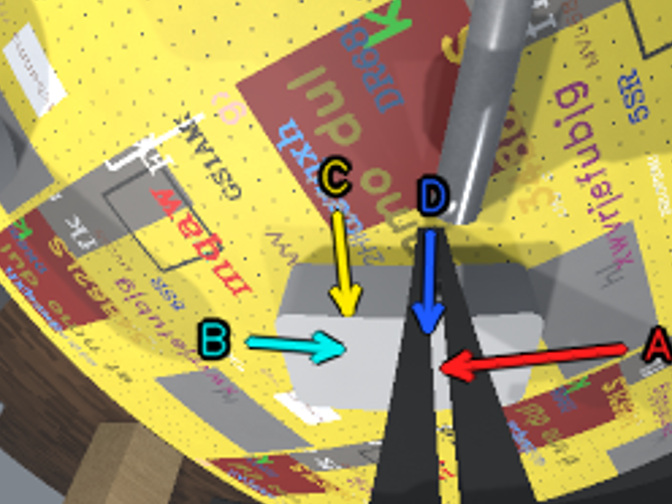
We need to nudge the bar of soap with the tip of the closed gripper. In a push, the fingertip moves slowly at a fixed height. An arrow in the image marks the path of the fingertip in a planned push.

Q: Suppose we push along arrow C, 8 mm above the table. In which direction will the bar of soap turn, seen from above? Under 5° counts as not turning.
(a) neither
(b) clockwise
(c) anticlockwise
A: c

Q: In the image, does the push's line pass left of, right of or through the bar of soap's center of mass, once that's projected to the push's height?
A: Left of it

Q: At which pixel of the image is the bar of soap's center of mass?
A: [409, 343]

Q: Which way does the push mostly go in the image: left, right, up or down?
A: down

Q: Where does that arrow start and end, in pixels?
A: From [337, 214] to [347, 311]
